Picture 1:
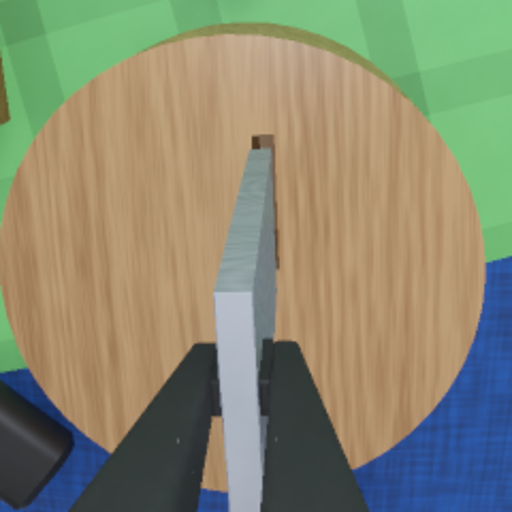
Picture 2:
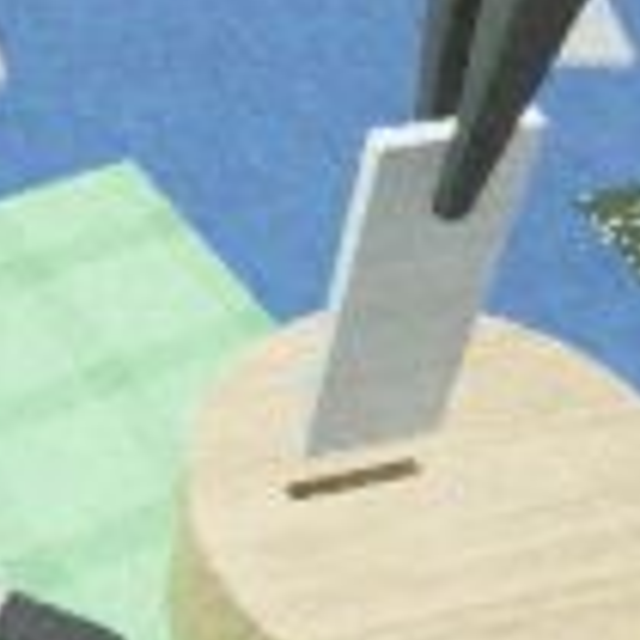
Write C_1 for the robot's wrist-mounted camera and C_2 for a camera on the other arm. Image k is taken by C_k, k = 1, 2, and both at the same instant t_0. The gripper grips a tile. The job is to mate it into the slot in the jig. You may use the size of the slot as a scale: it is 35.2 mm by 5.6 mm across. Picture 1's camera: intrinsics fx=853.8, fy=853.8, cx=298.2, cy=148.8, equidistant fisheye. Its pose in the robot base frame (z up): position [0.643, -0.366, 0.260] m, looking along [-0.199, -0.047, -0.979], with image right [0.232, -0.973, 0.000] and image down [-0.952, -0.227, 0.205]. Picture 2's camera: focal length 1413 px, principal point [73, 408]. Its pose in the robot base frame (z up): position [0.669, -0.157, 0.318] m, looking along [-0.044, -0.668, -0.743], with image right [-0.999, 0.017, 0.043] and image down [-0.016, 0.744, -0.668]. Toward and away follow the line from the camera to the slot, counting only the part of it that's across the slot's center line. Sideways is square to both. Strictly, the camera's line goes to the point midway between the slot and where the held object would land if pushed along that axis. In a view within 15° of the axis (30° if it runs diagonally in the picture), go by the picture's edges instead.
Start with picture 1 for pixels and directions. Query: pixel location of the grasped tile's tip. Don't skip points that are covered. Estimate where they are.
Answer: [263, 221]

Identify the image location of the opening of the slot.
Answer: [265, 204]

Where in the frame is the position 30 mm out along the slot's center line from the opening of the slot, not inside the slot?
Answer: [260, 241]

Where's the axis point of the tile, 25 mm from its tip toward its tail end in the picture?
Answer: [259, 256]

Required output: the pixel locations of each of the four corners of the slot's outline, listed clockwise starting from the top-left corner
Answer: [251, 135], [274, 134], [279, 270], [257, 270]

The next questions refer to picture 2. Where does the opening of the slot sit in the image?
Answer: [354, 479]

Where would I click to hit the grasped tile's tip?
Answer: [366, 438]

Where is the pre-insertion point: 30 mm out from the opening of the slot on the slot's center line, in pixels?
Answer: [379, 396]

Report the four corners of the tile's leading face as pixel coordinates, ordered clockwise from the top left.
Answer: [293, 444], [428, 417], [437, 433], [302, 460]

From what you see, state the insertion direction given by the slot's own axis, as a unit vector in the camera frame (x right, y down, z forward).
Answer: [-0.04, 0.67, 0.74]

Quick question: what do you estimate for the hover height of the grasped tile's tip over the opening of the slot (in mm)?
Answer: 15.1

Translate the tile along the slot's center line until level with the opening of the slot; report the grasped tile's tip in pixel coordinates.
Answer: [354, 479]

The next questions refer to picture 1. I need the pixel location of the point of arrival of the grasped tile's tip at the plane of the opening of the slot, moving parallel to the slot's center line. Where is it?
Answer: [265, 204]

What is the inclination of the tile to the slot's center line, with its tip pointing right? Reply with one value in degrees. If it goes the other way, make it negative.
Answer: 0

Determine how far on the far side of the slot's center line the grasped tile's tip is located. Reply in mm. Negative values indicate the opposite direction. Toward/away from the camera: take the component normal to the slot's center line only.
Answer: 0.0

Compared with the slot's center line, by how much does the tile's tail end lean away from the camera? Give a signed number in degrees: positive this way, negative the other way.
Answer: 0

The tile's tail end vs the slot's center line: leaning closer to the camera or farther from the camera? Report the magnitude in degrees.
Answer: 0 degrees

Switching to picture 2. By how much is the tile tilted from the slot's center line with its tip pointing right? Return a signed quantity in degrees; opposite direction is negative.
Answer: 0
